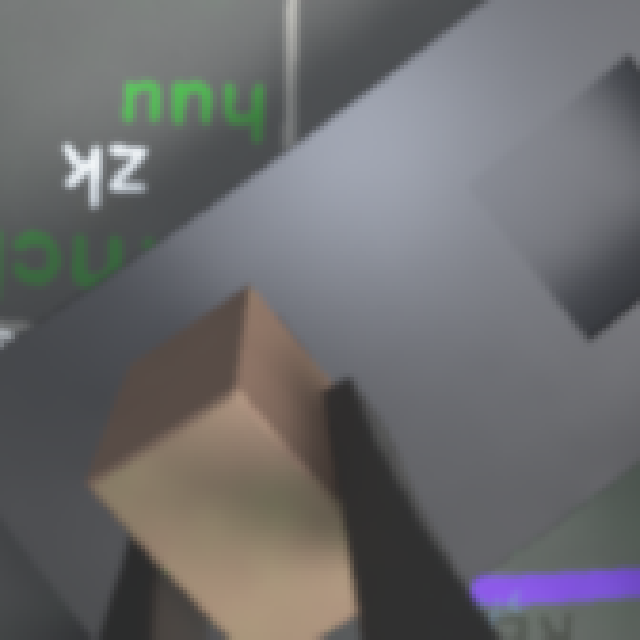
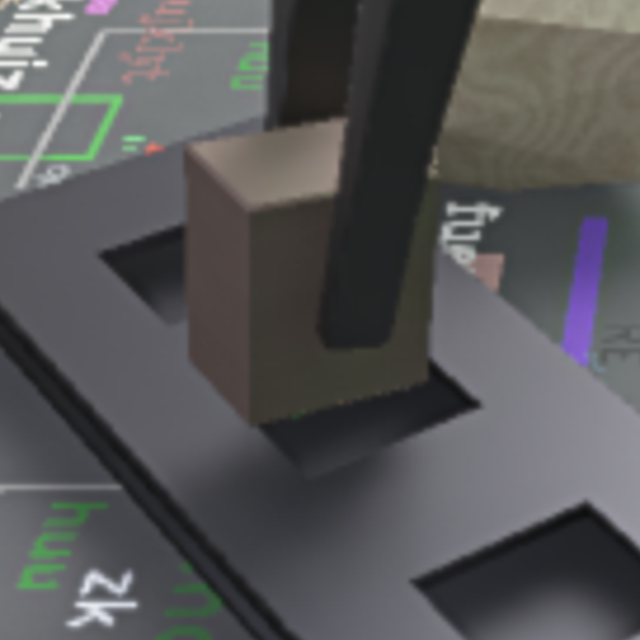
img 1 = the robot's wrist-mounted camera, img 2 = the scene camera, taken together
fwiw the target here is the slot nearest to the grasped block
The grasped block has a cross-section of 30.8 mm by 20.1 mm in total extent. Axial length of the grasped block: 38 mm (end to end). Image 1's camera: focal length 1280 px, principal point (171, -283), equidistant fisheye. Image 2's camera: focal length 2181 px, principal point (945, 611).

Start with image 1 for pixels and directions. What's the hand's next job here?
Swing the grasped block's back end 2° left and 10° up in the image, pivoting on its leading end. Shift the grasped block 3 mm right and 7 mm down in the image. Then guide it straight in.

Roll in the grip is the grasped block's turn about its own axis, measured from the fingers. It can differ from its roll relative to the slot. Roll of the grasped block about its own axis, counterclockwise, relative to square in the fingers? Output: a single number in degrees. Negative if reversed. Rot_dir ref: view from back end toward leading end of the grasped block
7
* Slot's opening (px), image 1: (283, 440)
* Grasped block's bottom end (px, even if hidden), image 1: (259, 407)
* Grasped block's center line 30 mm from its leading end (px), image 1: (251, 505)
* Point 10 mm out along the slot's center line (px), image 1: (279, 457)
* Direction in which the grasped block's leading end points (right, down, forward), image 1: [0.09, 0.14, 0.99]
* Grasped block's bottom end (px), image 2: (309, 373)
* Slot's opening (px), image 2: (366, 411)
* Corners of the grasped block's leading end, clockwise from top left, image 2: (193, 363), (363, 324), (422, 383), (250, 427)
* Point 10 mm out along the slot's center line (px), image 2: (357, 361)
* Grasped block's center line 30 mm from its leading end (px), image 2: (313, 207)
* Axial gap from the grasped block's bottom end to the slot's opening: 10 mm
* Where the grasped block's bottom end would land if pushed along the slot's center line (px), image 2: (319, 422)
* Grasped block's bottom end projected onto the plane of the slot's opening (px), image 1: (264, 393)

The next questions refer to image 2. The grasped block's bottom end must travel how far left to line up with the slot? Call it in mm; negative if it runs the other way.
-8

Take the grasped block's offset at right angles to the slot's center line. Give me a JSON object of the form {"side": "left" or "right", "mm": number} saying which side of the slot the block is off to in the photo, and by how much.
{"side": "left", "mm": 8}
